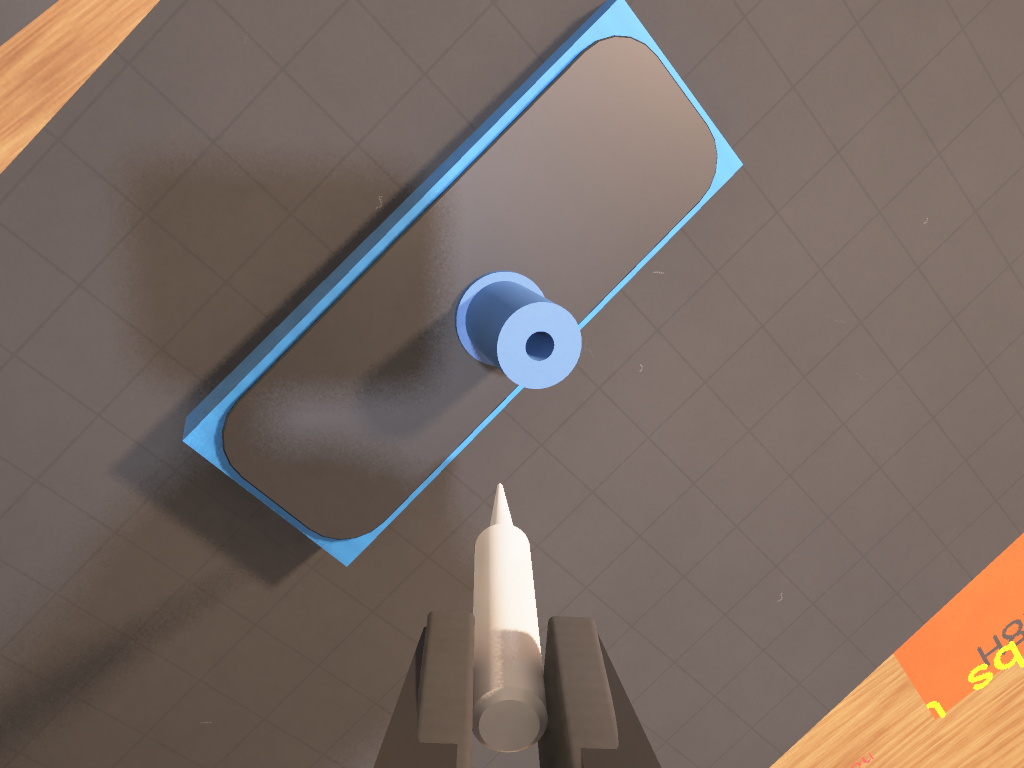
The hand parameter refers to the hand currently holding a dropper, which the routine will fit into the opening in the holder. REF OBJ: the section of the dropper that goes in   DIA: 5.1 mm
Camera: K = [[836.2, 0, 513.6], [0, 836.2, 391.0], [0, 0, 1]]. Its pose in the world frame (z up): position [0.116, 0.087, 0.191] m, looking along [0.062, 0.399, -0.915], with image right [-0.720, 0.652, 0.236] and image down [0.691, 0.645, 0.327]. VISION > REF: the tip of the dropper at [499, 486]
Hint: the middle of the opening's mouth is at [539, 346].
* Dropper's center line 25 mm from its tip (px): [502, 547]
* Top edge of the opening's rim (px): [540, 331]
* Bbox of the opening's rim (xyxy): [525, 331, 554, 360]
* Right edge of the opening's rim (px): [554, 345]
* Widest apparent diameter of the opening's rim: 30 px
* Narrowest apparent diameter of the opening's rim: 28 px
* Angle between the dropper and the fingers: 0 degrees
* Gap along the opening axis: 6 mm
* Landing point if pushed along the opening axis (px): [492, 475]

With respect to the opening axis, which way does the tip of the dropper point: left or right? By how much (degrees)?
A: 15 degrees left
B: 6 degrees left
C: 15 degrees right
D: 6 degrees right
C

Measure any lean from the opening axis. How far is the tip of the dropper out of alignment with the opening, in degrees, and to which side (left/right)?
15 degrees, right

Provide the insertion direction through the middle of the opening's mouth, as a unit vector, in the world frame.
[0.07, 0.00, -1.00]

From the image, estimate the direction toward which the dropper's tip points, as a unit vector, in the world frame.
[-0.12, 0.18, -0.98]

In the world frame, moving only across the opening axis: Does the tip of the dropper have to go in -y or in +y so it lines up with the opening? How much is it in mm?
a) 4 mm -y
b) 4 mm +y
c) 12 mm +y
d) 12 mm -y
d

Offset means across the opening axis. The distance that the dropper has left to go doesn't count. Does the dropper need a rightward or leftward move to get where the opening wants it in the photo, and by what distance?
Rightward, 10 mm

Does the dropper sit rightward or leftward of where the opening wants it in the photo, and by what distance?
Leftward, 10 mm

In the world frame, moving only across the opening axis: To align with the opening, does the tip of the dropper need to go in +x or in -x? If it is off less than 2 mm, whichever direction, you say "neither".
-x

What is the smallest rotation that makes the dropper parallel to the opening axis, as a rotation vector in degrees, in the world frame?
[-10, -11, -1]

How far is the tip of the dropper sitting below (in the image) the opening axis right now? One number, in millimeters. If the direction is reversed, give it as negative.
+26

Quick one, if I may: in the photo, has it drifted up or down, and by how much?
Down, 26 mm
